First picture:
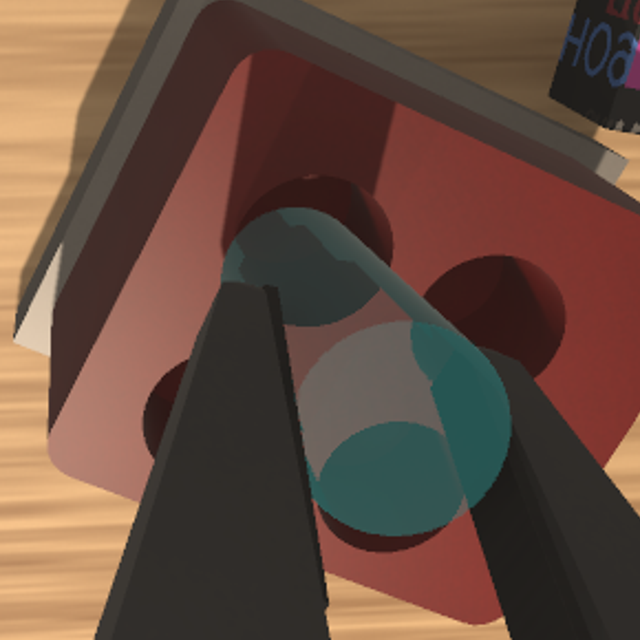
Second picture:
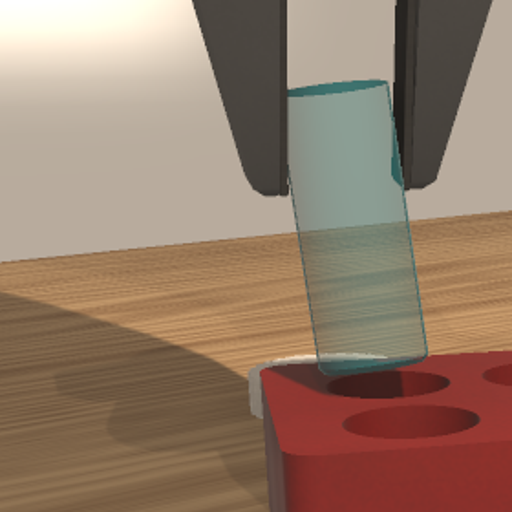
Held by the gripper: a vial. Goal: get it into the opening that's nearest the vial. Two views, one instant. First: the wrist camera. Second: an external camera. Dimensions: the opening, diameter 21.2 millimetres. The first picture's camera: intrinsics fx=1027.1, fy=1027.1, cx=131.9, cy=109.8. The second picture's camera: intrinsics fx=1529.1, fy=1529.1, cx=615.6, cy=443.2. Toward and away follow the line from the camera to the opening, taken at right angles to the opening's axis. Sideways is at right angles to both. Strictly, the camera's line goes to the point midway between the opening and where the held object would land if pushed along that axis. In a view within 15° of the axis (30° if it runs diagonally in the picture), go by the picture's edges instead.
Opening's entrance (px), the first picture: (313, 252)
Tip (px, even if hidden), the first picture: (292, 276)
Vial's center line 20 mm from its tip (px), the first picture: (328, 327)
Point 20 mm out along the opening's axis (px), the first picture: (354, 325)
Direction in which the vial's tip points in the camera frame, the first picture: [-0.04, -0.11, 0.99]
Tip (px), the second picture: (374, 367)
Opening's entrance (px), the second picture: (388, 384)
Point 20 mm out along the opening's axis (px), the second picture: (382, 267)
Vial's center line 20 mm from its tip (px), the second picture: (356, 247)
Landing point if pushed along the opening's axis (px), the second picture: (375, 389)
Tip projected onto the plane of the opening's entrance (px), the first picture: (286, 264)

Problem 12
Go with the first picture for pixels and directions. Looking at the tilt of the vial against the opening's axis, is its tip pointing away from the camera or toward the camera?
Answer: Away

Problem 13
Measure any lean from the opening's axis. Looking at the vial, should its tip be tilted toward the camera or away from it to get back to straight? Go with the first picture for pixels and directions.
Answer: toward

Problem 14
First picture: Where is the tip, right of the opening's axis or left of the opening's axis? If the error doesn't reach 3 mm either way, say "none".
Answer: Left

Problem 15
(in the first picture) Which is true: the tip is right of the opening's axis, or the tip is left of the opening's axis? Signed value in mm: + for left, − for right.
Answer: 3.8
